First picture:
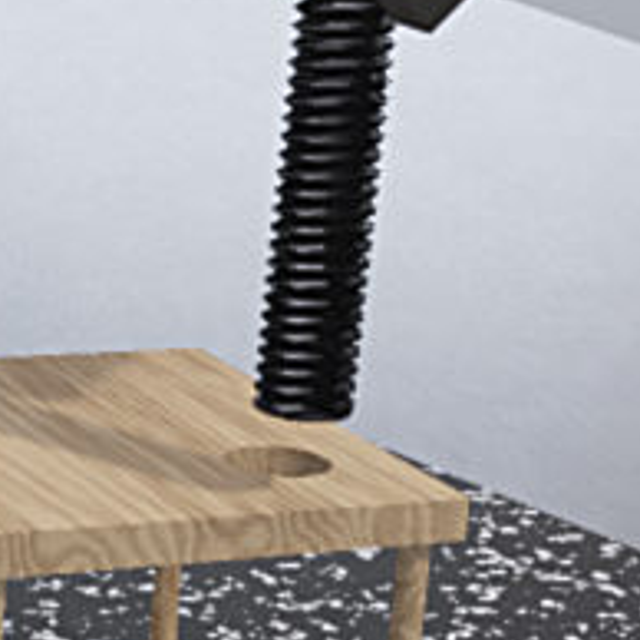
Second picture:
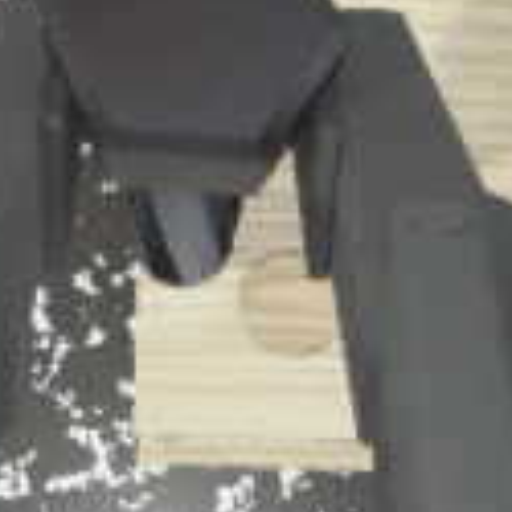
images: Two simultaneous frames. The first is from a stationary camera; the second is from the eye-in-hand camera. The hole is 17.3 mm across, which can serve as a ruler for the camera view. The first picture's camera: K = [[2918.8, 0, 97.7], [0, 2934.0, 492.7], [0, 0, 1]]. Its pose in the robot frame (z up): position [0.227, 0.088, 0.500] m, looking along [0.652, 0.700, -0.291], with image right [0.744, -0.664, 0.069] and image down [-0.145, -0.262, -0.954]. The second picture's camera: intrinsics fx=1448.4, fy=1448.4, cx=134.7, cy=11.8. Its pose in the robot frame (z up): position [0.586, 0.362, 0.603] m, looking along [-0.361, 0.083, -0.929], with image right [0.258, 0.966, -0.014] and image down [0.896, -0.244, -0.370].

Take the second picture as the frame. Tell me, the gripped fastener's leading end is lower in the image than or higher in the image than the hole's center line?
higher
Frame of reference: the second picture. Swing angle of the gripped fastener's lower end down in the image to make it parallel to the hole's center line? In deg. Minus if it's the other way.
+1
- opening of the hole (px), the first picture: [278, 461]
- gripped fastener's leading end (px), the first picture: [302, 410]
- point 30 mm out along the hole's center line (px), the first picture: [295, 275]
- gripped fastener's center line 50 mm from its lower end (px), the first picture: [338, 79]
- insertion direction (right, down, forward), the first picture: [-0.07, 0.95, 0.29]
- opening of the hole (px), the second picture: [291, 302]
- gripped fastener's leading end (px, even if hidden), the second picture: [182, 237]
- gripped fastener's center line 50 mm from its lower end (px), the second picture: [186, 150]
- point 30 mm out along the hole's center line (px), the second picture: [310, 263]
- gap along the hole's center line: 0.0136 m
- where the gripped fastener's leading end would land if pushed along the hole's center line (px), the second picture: [180, 256]
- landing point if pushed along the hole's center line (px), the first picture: [294, 496]
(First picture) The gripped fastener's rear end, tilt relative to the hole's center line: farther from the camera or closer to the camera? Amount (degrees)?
0 degrees
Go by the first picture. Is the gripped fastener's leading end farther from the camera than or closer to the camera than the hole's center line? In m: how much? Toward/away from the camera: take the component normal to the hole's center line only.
closer, 0.0188 m
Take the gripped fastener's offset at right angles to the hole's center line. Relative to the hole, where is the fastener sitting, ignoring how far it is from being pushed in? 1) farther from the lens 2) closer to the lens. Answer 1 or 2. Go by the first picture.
2
